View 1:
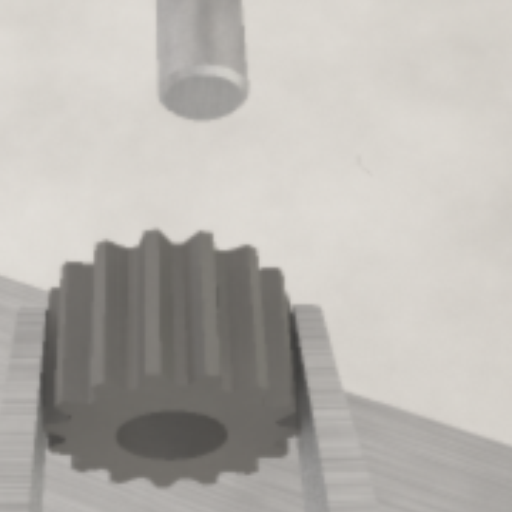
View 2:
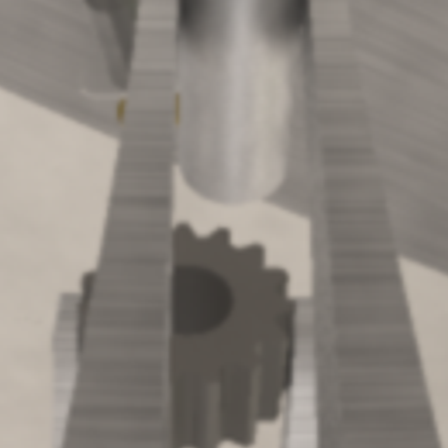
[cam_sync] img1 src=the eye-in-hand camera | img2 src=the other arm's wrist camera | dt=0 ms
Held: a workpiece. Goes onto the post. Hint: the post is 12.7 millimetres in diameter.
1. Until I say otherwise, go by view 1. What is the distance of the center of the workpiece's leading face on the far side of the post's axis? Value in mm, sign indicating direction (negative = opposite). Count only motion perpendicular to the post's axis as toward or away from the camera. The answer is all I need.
1
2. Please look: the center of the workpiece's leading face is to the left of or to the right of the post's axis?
Left
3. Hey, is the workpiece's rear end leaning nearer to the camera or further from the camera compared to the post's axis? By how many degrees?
8° nearer
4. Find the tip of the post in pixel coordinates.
(203, 98)
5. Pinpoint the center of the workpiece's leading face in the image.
(168, 302)
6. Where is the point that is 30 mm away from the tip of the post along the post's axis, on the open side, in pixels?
(211, 293)
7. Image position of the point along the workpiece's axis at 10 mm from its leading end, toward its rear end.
(170, 372)
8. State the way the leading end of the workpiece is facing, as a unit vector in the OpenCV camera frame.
[-0.01, -0.84, 0.54]
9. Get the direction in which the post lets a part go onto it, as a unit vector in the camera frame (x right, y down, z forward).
[-0.01, -0.91, 0.41]
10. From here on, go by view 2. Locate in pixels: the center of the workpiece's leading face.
(186, 299)
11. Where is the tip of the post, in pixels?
(232, 167)
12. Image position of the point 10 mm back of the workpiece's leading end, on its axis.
(185, 344)
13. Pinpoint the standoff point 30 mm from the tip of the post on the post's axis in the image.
(225, 305)
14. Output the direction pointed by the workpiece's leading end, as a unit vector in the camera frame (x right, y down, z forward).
[0.01, -0.85, -0.53]
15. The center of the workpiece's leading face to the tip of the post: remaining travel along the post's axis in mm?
30 mm
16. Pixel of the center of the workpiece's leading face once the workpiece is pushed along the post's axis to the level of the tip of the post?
(187, 158)
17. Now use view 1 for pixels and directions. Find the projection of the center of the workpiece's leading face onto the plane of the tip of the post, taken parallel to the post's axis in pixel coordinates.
(165, 103)
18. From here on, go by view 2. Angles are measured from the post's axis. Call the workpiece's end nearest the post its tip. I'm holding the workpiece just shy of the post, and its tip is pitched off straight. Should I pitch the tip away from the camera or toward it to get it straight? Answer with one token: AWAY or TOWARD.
TOWARD
